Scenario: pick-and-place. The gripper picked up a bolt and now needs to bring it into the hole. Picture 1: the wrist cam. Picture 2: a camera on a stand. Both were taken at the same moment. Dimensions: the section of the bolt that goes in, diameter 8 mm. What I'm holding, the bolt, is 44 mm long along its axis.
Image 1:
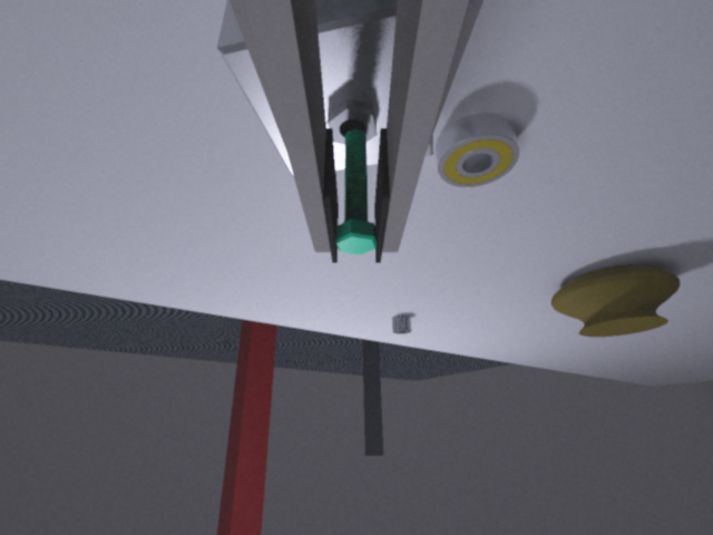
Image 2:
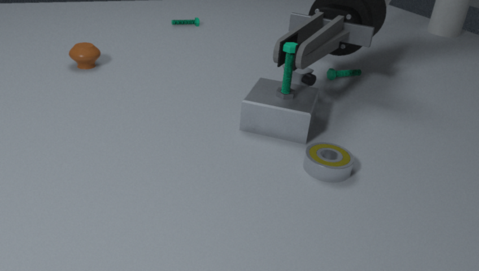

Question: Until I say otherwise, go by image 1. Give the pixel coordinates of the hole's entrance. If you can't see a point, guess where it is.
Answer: [352, 129]
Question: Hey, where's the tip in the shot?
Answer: [355, 137]
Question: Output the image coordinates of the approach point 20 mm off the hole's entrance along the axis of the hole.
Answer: [353, 175]
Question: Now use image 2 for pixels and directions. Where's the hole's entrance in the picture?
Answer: [285, 90]
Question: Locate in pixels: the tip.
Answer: [285, 92]
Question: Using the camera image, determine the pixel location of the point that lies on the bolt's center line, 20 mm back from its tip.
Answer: [288, 71]
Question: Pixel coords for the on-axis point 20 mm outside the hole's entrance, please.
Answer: [288, 69]
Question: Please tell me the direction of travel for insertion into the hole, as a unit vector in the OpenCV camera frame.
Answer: [-0.07, 0.86, 0.50]
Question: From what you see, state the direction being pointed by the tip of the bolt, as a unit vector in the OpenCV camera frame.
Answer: [-0.06, 0.86, 0.51]
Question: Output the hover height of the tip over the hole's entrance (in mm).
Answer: 0.2
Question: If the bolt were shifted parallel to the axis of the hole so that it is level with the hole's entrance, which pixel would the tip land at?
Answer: [285, 92]
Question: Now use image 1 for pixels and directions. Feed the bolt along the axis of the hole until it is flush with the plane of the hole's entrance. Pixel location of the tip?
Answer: [355, 136]
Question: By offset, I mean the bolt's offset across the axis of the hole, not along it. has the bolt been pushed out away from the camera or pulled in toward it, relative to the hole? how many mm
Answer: pushed out away from the camera, 3.4 mm
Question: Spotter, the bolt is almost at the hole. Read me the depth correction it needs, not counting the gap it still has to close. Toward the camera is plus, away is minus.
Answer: +3.4 mm
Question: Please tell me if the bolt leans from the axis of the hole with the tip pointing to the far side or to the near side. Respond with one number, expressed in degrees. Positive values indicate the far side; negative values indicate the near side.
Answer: -1
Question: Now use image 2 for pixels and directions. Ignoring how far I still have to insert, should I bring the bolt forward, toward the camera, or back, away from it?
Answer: I should bring it back.
